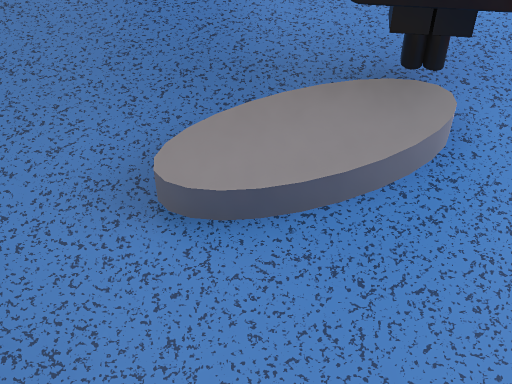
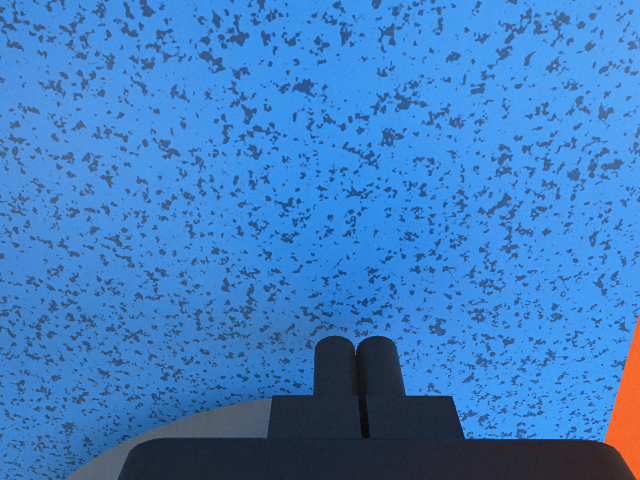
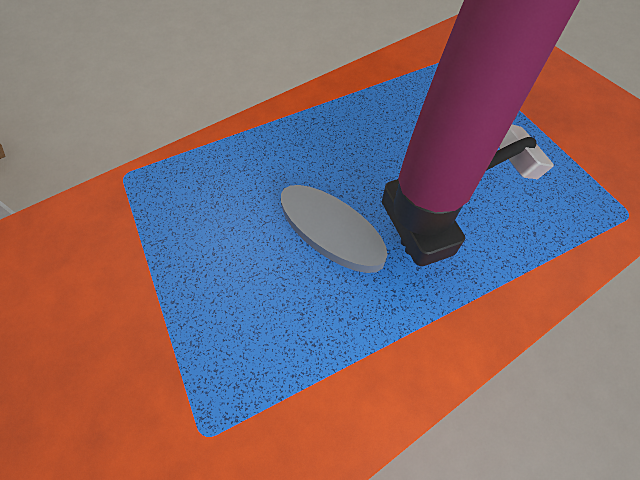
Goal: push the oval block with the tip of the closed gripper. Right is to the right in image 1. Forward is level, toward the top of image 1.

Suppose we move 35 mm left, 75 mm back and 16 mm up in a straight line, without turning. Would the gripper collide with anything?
Yes
